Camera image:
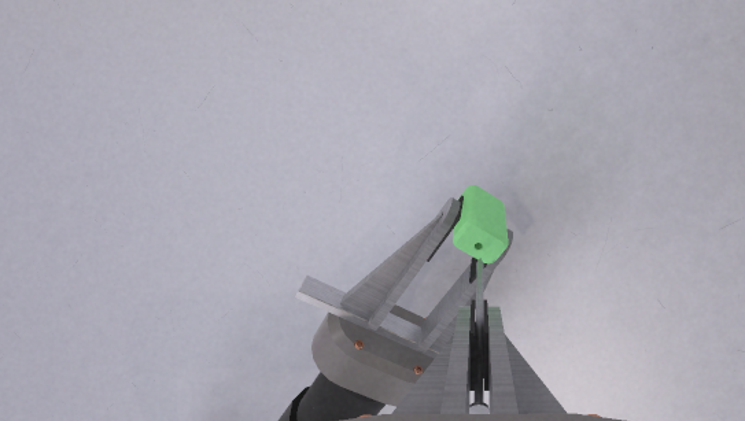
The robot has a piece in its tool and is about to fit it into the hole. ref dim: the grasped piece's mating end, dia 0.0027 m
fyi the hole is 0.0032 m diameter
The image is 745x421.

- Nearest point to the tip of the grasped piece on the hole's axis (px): [478, 249]
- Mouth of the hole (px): [478, 246]
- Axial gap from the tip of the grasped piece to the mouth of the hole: 2.5 mm
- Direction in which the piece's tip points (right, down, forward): [0.01, -0.55, 0.83]
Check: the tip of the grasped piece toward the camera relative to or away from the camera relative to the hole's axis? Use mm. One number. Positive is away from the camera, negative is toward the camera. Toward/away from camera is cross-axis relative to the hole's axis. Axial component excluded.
+3.9
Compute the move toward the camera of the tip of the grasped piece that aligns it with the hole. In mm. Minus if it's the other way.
+3.9
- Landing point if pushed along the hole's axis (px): [480, 254]
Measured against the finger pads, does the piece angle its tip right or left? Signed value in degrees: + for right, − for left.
0
